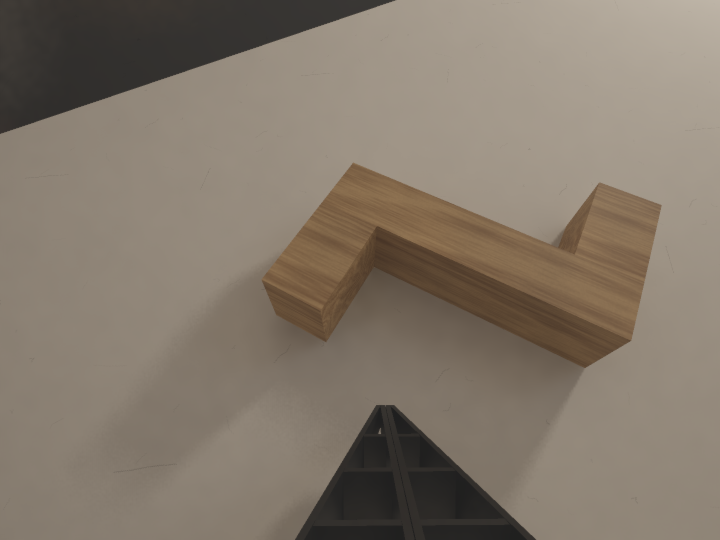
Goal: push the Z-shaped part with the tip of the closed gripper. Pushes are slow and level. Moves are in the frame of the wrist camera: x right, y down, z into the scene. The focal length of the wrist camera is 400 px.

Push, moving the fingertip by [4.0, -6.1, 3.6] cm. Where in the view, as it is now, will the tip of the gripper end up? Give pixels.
[472, 245]

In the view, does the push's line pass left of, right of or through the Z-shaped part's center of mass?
Through it

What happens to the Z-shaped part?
It slides along with almost no turn.
